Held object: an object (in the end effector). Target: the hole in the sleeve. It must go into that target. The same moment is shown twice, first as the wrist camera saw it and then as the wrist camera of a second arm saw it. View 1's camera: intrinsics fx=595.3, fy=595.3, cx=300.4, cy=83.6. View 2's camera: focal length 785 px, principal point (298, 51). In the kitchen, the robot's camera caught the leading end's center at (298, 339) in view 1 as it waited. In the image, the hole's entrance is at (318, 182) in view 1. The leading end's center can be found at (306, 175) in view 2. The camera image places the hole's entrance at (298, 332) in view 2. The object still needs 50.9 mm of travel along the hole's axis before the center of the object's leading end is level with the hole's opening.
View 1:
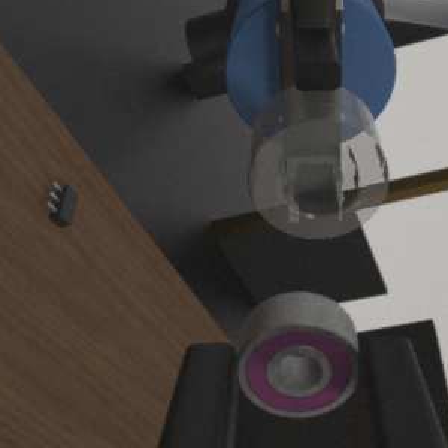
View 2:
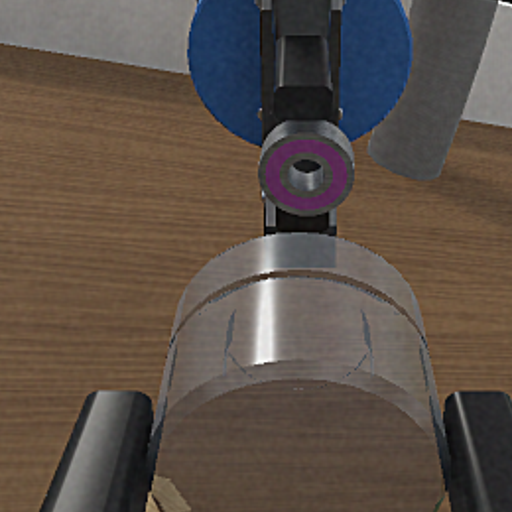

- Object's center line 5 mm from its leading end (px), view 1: (298, 362)
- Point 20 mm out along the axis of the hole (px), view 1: (323, 232)
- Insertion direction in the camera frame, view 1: [-0.03, -0.39, 0.92]
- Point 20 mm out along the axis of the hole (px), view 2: (298, 244)
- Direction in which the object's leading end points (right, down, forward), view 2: [-0.04, 0.39, -0.92]
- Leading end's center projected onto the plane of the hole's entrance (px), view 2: (309, 365)
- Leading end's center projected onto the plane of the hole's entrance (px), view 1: (293, 177)
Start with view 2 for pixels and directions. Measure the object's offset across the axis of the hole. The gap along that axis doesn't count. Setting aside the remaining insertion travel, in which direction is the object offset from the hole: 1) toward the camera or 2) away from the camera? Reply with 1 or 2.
2
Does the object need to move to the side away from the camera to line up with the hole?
No
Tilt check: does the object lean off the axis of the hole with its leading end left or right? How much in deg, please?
Left, 2°
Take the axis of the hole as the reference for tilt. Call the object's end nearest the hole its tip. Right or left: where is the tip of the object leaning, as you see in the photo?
left
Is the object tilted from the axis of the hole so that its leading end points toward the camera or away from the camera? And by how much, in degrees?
Toward, 1°
